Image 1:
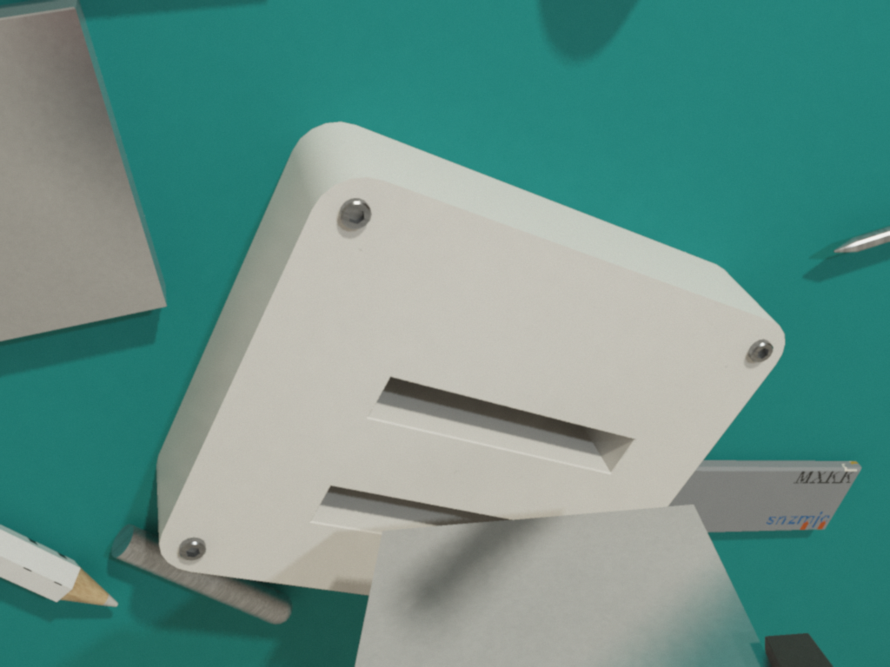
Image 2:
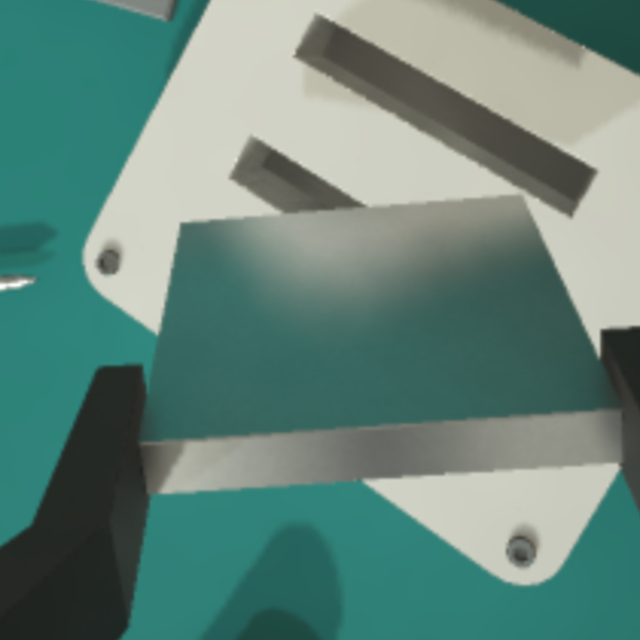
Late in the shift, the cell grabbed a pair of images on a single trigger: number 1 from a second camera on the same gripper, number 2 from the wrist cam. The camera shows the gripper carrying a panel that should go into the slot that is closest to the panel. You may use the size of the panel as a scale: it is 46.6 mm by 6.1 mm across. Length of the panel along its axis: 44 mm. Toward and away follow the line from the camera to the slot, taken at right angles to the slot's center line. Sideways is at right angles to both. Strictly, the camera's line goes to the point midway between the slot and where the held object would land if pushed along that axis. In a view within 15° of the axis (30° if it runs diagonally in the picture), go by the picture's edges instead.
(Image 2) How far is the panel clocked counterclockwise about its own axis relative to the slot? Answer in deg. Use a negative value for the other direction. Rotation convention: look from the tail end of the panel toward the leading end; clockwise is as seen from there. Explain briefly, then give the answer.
Across its leading end, its midline runs from (183, 241) to (522, 213)
Matched to the slot, that would run from (197, 158) to (500, 294)
So it's rolled about 32° counterclockwise
So: 32

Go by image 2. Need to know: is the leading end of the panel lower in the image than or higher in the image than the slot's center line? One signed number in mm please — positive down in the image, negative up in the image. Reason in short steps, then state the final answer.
Leading end at (351, 227), slot at (368, 236)
Gap along the axis ≈ 19.2 mm
Pushed straight in, it lands at (380, 208)
Its miss has a component of 29.1 px up in the image
Scale that way ≈ 6.52 px/mm
Offset = 29.1 / 6.52 = 4.5 mm
So: -4.5

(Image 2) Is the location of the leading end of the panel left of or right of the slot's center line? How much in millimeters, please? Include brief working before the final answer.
Leading end at (351, 227), slot at (368, 236)
Gap along the axis ≈ 19.2 mm
Pushed straight in, it lands at (380, 208)
Its miss has a component of 12.1 px right
Scale that way ≈ 6.37 px/mm
Offset = 12.1 / 6.37 = 1.9 mm
So: 1.9 mm right

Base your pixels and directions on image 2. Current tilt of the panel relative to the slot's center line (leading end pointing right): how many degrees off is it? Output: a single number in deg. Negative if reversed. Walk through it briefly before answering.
Leading end at (351, 227)
30 mm back along its center line: (368, 362)
If it were straight, that would be at (288, 270)
The difference has a component of 73.0 px right
At about 8.87 px/mm, that's 73.0 / 8.87 = 8.2 mm
Its tail end leans asin(8.2 / 30) = 16° that way, so its leading end points left
So: -16

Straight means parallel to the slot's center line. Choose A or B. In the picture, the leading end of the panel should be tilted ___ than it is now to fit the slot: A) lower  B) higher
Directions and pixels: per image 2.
A

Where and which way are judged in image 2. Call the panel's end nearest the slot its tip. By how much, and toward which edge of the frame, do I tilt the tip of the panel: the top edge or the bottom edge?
19° toward the bottom edge
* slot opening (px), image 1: (510, 429)
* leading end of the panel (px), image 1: (538, 535)
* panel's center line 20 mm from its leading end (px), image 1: (547, 609)
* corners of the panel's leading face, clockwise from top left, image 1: (382, 530), (693, 503), (694, 540), (387, 566)
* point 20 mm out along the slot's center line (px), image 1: (553, 515)
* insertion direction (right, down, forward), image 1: [-0.26, -0.56, 0.79]
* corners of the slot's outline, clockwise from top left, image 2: (250, 134), (522, 302), (496, 348), (228, 177)
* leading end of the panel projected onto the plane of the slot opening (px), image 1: (498, 451)
